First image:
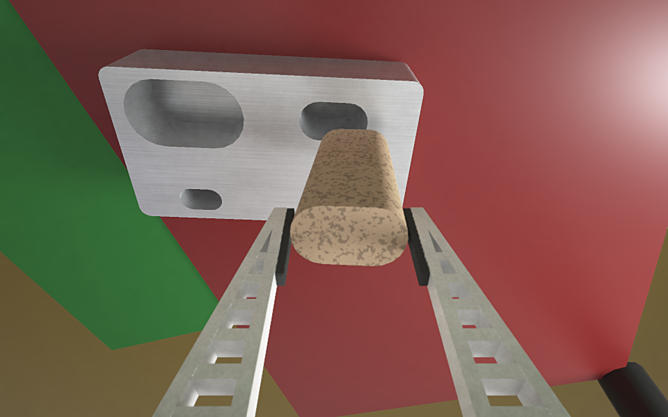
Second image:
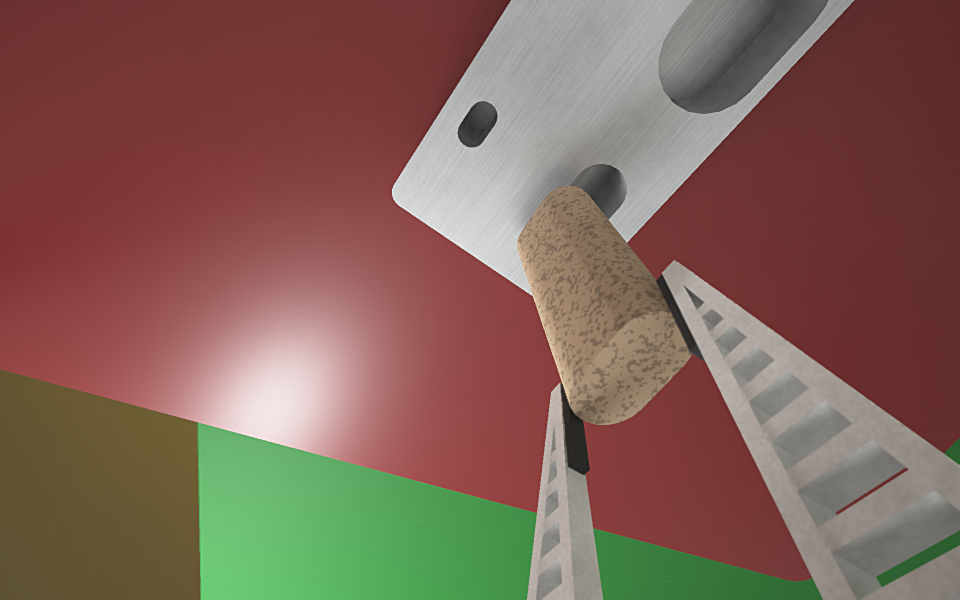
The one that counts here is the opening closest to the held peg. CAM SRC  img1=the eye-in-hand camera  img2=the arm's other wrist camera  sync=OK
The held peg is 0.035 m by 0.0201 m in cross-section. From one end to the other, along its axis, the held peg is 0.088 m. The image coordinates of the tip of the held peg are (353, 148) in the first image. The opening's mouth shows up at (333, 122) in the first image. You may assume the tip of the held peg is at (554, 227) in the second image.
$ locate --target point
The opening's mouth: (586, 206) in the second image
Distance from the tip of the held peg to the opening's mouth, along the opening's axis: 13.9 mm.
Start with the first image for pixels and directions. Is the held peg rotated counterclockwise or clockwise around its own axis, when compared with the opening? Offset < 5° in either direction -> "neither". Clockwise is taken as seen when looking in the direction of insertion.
neither
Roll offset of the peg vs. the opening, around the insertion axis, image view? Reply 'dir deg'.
ccw 3
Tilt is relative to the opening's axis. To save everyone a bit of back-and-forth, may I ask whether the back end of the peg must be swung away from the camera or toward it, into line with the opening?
Away
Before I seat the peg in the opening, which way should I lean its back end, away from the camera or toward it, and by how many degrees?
Away from the camera, by 9 degrees.
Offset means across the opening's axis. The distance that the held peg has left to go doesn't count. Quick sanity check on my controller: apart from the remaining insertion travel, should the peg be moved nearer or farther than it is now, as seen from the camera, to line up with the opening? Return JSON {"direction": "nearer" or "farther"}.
{"direction": "nearer"}
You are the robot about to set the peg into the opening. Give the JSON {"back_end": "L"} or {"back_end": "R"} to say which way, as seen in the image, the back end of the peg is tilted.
{"back_end": "L"}
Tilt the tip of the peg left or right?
Left
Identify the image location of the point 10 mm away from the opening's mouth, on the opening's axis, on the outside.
(333, 129)
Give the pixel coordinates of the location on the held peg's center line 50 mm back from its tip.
(351, 186)
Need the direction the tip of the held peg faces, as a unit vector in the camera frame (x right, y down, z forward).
[0.07, -0.44, 0.89]
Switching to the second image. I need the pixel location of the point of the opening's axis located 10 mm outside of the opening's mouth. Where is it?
(588, 214)
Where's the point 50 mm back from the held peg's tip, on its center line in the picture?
(588, 292)
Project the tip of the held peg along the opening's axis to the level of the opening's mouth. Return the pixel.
(552, 215)
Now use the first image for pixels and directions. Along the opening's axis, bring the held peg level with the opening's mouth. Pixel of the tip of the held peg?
(352, 137)
